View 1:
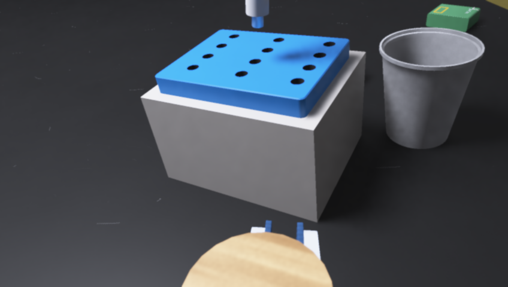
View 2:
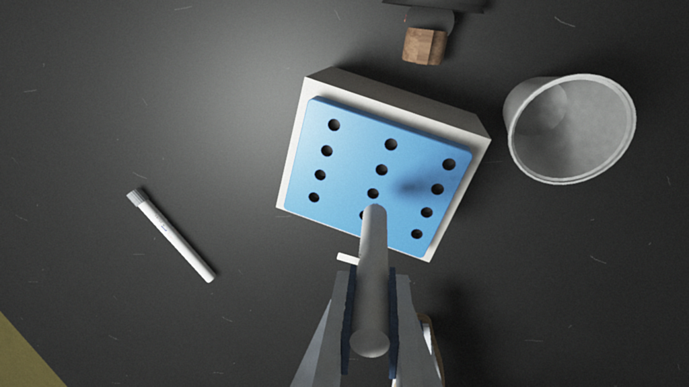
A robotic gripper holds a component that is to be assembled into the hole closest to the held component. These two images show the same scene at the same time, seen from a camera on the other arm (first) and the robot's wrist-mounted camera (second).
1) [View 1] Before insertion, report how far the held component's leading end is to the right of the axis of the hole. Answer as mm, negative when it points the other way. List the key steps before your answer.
Tip at [257, 25], hole at [255, 61]
Gap along the axis ≈ 18.1 mm
Pushed straight in, it lands at [262, 60]
Its miss has a component of 7.0 px to the right
Scale that way ≈ 1.95 px/mm
Offset = 7.0 / 1.95 = 3.6 mm
Answer: 3.6

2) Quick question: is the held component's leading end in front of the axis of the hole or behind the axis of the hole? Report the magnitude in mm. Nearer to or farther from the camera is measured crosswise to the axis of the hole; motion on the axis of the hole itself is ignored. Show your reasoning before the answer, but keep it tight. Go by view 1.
View 1: tip at [257, 25], hole at [255, 61]
View 2: tip at [375, 208], hole at [372, 193]
Let g be the gap along the axis, d the offset away from view 1's camera, and s the offset to the right in view 1
s ≈ 3.6 mm
In view 1 it looks 16.5 mm out along the axis: 0.91 g + 0.41 d = 16.5
In view 2 it looks 6.3 mm out along the axis: 0.44 g - 0.79 d - 0.43 s = 6.3
Solving: g = 18.1 mm, d = 0.1 mm
Answer: behind, 0.1 mm

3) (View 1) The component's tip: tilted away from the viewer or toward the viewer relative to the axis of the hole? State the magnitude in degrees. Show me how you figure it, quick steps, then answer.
Tip at [257, 25]
10 mm back along its center line: [257, 5]
If it were straight, that would be at [255, 5]
The difference has a component of 0.2 px toward the viewer
At about 0.65 px/mm, that's 0.2 / 0.65 = 0.3 mm
Its rear end leans asin(0.3 / 10) = 2° that way, so its tip points away from the viewer
Answer: away, 2°
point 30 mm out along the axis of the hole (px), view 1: [247, 2]
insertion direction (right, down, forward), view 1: [0.13, 0.80, 0.59]
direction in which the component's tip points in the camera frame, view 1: [0.02, 0.79, 0.61]
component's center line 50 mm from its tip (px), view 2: [372, 274]
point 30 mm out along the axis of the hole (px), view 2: [364, 221]
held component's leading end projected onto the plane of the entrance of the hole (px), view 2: [379, 192]
